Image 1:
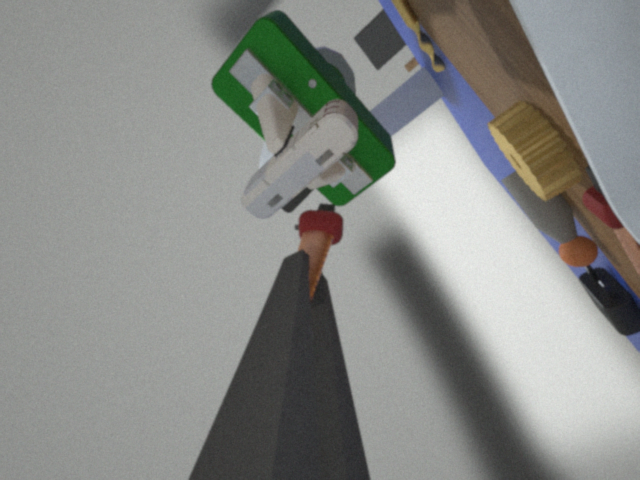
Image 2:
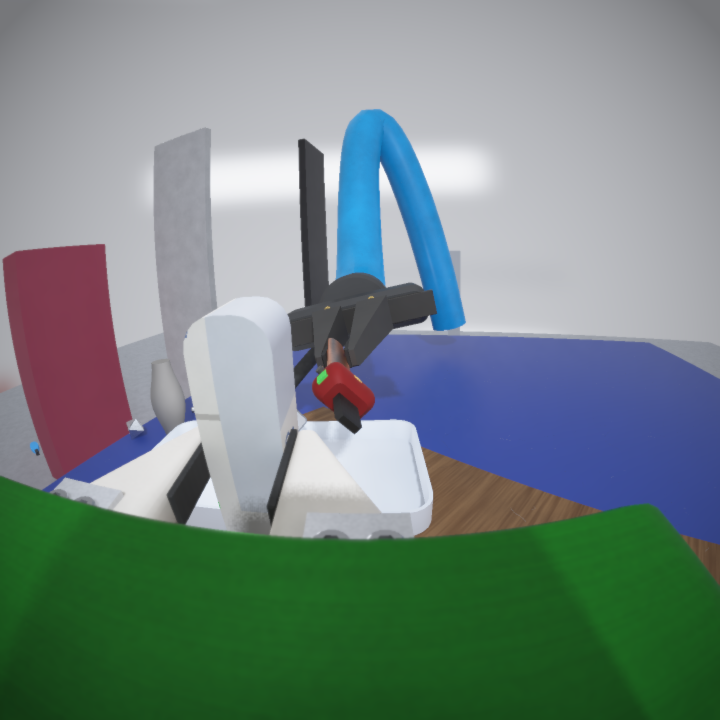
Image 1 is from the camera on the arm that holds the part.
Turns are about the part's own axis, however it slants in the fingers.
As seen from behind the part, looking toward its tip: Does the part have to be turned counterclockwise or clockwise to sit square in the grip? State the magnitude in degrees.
Counterclockwise, 31°
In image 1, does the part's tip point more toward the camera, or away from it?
Away
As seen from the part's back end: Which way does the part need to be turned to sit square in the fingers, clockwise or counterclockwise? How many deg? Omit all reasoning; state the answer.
Counterclockwise, 31°
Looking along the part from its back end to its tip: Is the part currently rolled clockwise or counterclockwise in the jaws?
Clockwise
